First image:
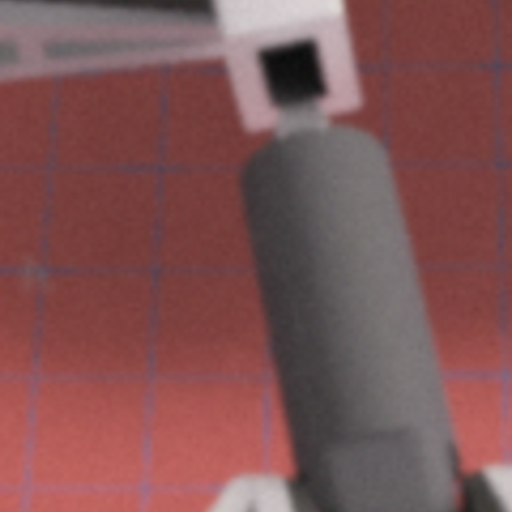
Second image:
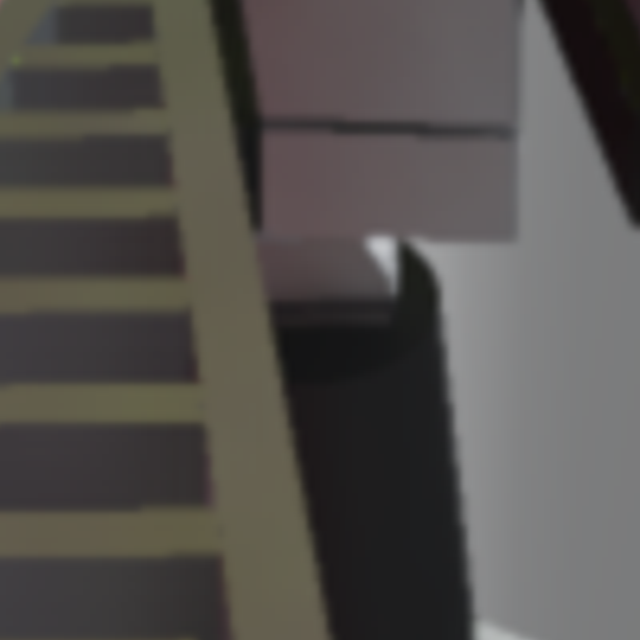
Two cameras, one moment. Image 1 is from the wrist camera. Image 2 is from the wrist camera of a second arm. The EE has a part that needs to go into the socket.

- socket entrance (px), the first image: (293, 73)
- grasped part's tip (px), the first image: (302, 125)
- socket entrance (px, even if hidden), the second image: (376, 175)
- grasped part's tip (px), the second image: (305, 219)
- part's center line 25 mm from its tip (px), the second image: (353, 593)
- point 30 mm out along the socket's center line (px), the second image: (375, 632)
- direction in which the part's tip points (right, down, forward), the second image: [-0.13, -0.89, -0.45]
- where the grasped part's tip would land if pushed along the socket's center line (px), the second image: (304, 174)
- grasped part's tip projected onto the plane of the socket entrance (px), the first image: (297, 97)
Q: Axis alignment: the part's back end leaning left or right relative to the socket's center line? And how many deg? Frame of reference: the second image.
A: right, 5°
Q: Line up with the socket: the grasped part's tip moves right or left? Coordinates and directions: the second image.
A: right
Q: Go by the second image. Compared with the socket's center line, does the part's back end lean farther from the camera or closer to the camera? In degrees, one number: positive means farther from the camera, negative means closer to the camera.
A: +1
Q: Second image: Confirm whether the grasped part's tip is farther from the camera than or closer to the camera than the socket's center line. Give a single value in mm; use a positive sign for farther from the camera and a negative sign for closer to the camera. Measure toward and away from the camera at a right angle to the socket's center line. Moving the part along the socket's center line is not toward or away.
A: 0
